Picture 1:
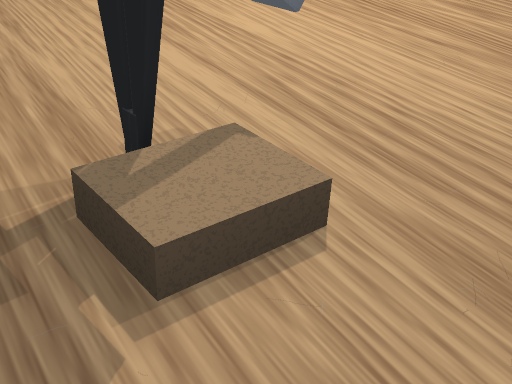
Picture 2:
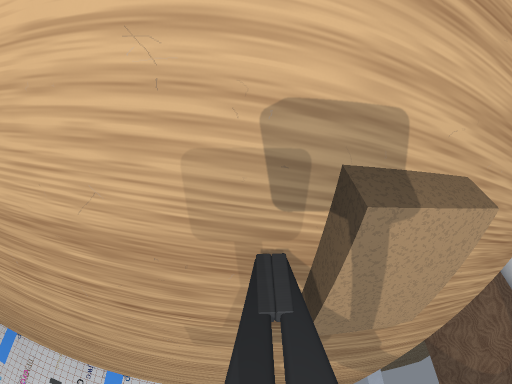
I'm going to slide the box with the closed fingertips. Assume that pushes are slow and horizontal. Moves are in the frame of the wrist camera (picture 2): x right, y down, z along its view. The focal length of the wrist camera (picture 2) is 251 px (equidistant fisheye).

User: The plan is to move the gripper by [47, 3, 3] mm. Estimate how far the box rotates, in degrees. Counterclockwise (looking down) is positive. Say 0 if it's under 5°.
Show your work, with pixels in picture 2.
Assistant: The push goes from [270, 259] to [351, 259].
In picture 2, it goes mostly right.
The center of mass is at [391, 265]. Projected to the push's height, it's at [386, 255].
The push's line passes through the center of mass.
Pushing right, through the center of mass, slides it with almost no turn.
Answer: 0

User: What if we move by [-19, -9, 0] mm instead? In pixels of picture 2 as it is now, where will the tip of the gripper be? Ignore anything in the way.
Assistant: [234, 242]
